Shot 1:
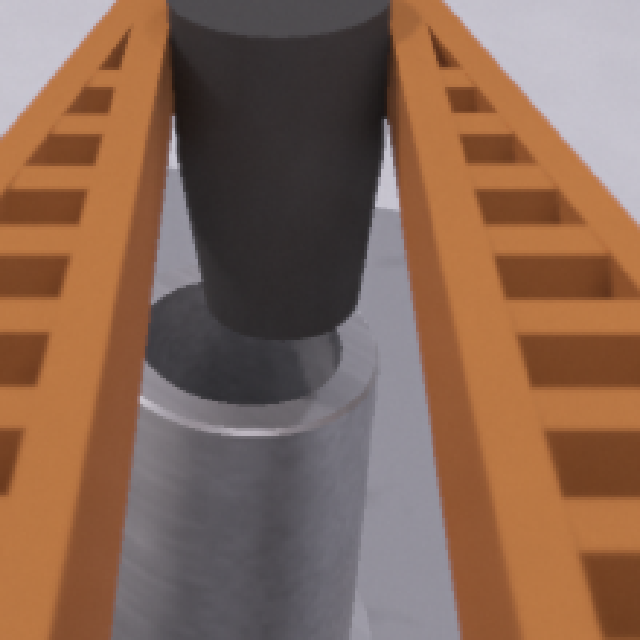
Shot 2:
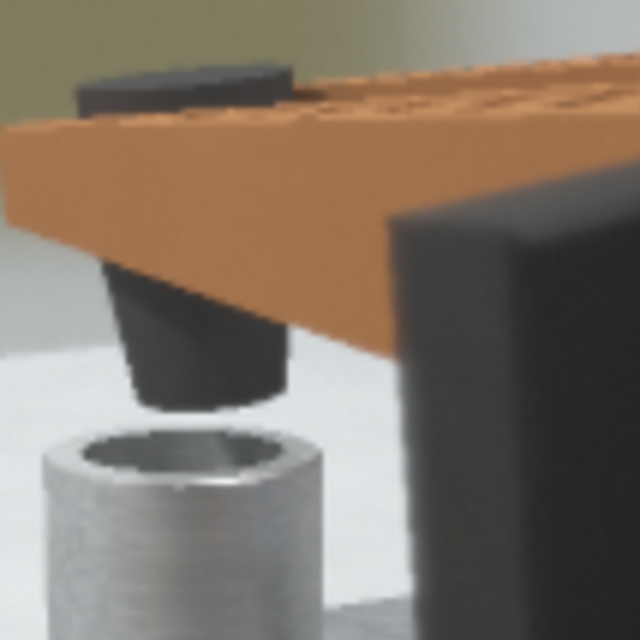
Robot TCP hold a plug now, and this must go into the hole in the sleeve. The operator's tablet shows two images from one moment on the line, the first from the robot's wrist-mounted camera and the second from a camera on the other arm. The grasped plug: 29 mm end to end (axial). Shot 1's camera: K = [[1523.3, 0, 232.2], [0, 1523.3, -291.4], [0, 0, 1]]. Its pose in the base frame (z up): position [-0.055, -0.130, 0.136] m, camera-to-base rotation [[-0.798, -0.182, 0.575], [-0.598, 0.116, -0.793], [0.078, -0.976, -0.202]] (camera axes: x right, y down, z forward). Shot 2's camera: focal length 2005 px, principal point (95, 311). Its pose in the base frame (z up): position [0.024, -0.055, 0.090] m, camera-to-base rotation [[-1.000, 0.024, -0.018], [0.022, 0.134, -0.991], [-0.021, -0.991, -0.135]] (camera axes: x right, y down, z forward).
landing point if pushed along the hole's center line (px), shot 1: (277, 343)
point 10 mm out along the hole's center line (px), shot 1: (249, 237)

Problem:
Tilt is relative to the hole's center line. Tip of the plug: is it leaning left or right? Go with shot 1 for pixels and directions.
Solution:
Right.

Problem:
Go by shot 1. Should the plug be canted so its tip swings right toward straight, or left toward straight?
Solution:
Left
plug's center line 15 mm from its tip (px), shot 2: (196, 230)
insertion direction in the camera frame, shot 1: [-0.08, 0.98, 0.20]
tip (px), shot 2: (210, 393)
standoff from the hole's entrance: 4.8 mm
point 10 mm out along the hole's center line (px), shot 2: (180, 340)
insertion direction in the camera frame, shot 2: [0.02, 0.99, 0.13]

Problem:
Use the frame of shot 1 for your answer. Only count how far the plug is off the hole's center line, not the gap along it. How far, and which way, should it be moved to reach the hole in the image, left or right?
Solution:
3.3 mm left

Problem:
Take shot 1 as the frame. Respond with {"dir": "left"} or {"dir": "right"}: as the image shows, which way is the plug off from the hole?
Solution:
{"dir": "right"}
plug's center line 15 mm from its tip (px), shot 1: (280, 139)
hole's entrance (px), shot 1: (240, 338)
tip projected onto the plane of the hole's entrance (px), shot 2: (211, 445)

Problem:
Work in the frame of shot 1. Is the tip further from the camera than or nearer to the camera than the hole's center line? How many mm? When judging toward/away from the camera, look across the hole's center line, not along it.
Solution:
0.0 mm
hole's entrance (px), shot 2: (182, 450)
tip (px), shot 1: (281, 294)

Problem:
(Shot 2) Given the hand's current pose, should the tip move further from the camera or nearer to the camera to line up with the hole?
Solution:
nearer
